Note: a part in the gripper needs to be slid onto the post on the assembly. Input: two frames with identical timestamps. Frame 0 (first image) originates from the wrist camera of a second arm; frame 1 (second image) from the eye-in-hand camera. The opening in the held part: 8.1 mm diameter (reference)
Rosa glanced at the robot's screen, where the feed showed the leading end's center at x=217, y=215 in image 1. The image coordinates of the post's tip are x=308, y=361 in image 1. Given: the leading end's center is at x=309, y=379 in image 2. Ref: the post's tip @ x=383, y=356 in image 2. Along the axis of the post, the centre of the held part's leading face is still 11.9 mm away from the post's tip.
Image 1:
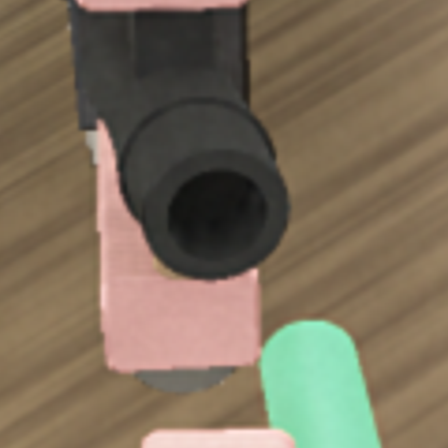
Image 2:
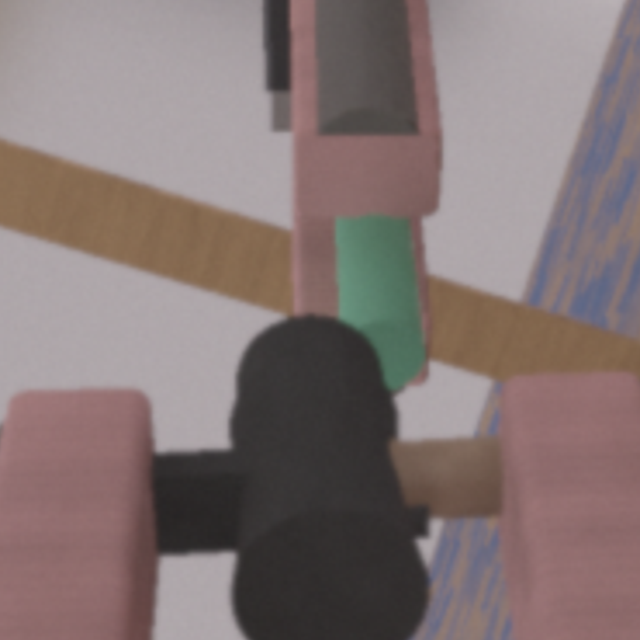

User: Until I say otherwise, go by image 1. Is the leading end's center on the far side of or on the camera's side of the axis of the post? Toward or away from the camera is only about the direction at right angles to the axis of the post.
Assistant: Camera's side
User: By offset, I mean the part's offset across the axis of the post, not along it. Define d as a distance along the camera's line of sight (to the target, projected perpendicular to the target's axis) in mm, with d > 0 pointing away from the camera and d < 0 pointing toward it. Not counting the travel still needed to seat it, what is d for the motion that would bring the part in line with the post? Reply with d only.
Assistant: 7
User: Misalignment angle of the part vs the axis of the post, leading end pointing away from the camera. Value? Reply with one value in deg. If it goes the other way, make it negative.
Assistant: -1
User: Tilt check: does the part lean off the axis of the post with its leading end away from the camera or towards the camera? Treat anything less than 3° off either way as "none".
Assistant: none
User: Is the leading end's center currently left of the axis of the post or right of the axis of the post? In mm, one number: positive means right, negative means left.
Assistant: -5
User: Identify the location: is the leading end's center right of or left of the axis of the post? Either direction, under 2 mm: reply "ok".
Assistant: Left
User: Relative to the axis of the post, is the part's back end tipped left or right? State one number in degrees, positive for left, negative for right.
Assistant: 7
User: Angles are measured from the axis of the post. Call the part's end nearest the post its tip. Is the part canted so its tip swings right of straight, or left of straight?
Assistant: Right
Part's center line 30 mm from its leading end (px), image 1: x=153, y=71
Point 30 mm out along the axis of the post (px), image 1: x=268, y=178
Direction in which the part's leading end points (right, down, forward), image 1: [0.28, 0.55, -0.79]
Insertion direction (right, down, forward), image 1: [0.17, 0.59, -0.79]
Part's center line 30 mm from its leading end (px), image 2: x=329, y=587
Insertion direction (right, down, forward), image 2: [-0.03, -0.58, 0.81]
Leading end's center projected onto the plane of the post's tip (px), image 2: x=308, y=302
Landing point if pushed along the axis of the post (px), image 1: x=230, y=293
